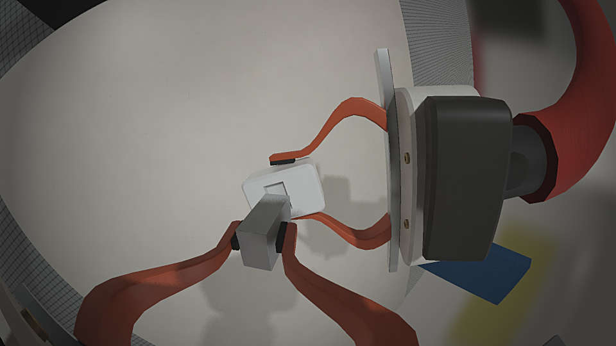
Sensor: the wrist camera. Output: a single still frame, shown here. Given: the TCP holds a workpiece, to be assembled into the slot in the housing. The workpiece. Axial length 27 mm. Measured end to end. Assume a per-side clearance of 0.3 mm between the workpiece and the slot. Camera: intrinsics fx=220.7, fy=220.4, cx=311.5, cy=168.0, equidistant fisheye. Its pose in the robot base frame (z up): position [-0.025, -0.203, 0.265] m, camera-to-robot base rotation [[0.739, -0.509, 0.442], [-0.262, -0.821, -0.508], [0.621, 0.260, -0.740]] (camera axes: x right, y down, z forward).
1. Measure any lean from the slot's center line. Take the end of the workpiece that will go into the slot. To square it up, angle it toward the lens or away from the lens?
Away from the lens
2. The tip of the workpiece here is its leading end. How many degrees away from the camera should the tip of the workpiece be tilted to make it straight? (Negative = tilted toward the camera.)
6°
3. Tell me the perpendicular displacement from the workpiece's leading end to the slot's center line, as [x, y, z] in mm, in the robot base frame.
[-4.6, -3.2, -2.4]
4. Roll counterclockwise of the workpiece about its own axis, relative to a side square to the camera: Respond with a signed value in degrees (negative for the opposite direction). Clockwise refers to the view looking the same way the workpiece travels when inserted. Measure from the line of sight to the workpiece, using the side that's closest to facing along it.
31
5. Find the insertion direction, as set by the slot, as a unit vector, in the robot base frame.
[0.57, -0.25, -0.78]
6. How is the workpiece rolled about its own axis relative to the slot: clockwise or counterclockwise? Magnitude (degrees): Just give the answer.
Clockwise, 16°
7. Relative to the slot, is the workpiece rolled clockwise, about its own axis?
Yes
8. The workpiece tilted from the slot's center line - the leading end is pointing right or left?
Right
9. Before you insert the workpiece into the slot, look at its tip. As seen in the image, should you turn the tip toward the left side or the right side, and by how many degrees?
The left side, 8 degrees
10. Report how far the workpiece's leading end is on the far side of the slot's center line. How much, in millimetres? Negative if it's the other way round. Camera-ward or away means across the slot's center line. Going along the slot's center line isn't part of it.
-6
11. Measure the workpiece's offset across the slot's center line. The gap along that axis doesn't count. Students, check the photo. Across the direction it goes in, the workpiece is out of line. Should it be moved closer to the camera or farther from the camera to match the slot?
Farther
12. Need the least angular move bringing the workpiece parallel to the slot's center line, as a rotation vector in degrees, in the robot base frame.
[2, 10, -2]
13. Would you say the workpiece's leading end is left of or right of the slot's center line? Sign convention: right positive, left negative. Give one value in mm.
2
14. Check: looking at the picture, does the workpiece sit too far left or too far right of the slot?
Too far right
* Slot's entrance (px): (278, 197)
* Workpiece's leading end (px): (278, 210)
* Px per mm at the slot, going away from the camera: 1.7
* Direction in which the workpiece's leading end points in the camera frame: [0.17, -0.33, 0.93]
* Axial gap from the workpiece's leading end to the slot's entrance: 23 mm
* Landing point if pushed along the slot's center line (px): (285, 189)
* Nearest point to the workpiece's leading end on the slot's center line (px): (270, 219)
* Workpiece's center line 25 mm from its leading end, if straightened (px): (268, 246)
